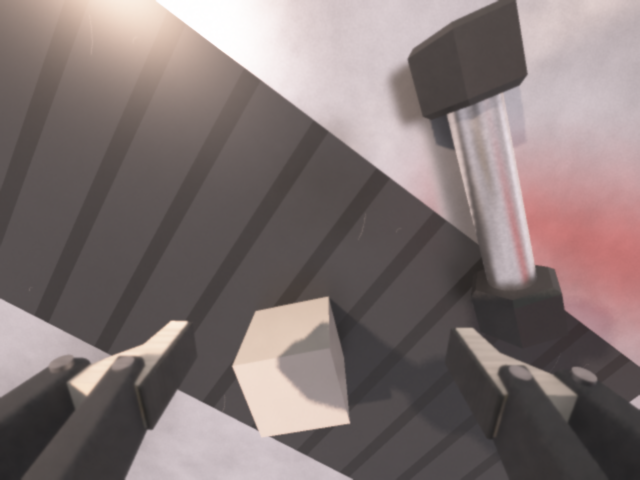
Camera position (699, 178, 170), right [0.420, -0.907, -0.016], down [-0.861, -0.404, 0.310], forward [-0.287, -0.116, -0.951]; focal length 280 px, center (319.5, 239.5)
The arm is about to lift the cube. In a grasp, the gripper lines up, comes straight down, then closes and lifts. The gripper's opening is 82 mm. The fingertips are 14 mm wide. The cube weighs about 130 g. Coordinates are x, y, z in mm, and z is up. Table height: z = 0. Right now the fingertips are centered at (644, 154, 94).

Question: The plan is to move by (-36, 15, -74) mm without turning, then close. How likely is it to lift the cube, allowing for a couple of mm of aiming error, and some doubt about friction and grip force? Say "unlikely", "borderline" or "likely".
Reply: unlikely

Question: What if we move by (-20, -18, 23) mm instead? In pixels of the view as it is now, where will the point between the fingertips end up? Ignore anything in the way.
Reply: (347, 475)

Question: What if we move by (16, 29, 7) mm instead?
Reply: (249, 276)

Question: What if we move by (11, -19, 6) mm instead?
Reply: (394, 349)

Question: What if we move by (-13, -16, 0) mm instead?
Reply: (348, 387)

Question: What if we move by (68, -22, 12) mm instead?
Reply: (536, 182)

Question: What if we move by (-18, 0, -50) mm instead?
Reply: (307, 303)

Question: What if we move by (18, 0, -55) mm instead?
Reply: (337, 242)
